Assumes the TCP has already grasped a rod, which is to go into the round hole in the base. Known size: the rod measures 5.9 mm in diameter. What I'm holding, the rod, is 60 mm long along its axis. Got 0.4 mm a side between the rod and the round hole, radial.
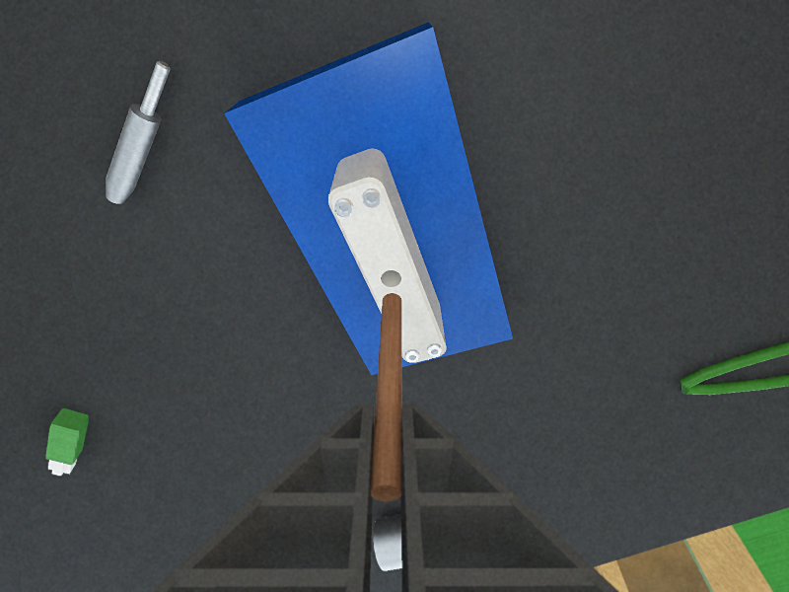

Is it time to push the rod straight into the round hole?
Yes. It's lined up and straight, so push it straight in.
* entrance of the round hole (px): (391, 278)
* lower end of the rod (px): (392, 301)
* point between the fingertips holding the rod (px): (387, 427)
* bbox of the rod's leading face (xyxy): [382, 293, 401, 308]
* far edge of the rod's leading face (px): (392, 308)
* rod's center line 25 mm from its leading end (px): (390, 361)
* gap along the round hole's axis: 11.9 mm
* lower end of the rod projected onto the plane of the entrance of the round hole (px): (391, 278)
